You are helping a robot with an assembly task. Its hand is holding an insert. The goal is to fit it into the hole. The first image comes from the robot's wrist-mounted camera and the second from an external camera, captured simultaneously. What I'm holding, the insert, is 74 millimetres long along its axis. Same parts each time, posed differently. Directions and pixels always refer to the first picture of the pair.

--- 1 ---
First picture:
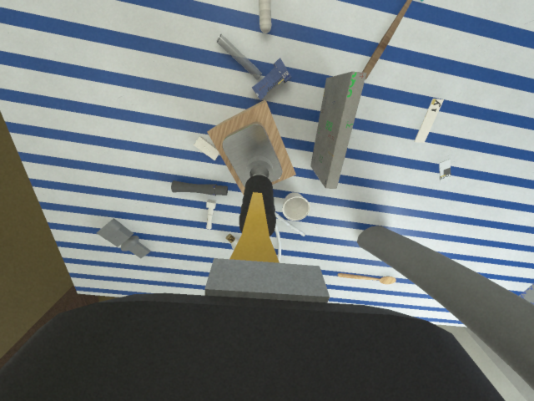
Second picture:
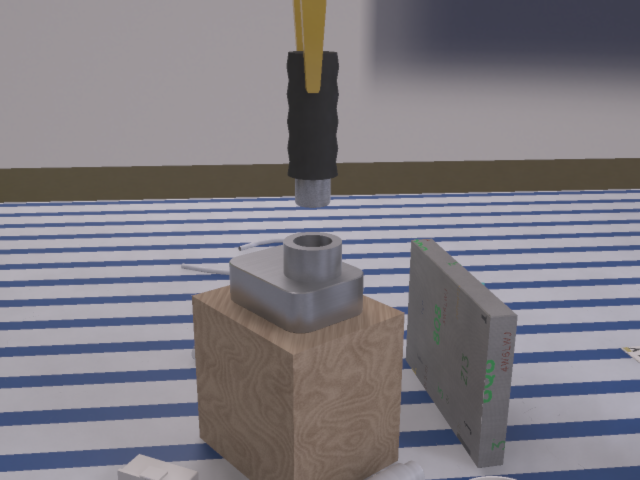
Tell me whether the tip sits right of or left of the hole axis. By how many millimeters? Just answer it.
0.0 mm
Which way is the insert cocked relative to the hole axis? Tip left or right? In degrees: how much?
0 degrees
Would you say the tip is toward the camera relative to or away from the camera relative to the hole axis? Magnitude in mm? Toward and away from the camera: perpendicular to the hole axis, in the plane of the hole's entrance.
0.0 mm
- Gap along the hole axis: 20.0 mm

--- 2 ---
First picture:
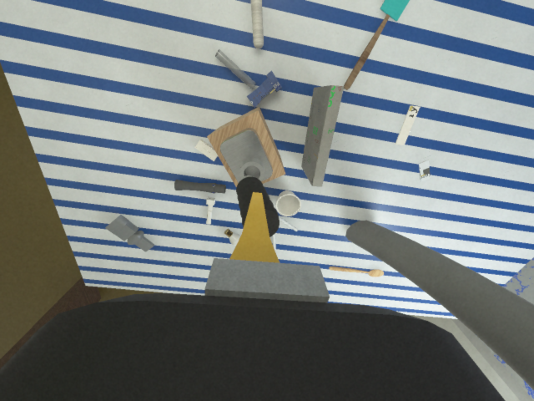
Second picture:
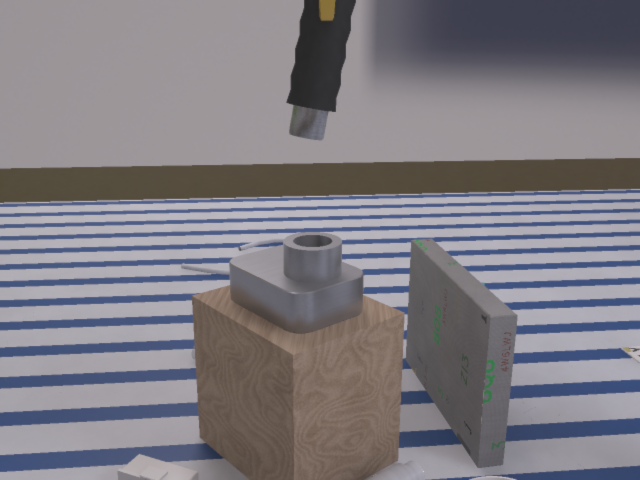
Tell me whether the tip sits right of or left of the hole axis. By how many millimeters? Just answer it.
2.7 mm left
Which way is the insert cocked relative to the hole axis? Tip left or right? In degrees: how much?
10 degrees left
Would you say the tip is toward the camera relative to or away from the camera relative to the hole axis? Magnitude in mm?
8.5 mm toward
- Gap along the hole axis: 52.2 mm

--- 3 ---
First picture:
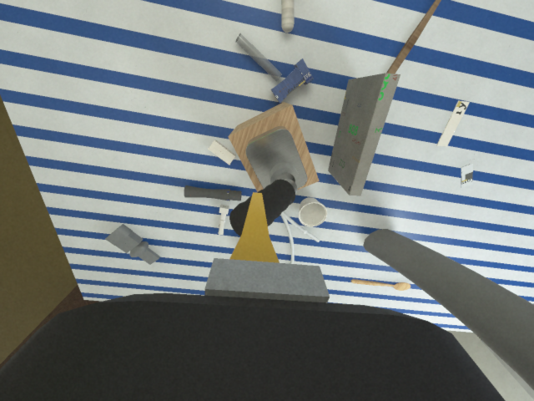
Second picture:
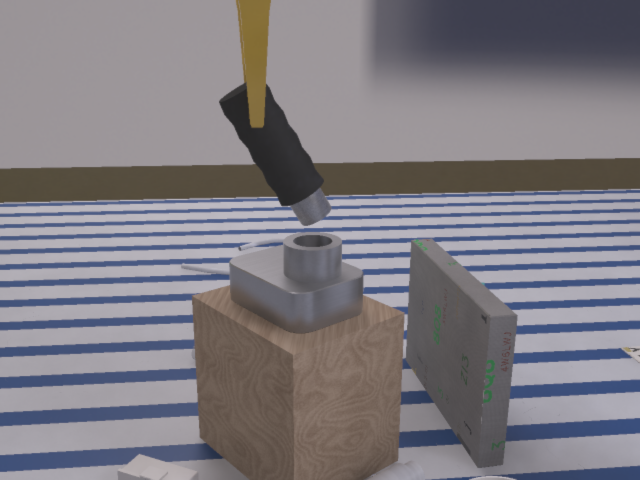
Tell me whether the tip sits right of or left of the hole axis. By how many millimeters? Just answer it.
1.9 mm right
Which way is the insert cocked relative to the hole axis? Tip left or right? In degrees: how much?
28 degrees right
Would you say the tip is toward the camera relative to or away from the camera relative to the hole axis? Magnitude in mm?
0.8 mm away
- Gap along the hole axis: 13.1 mm
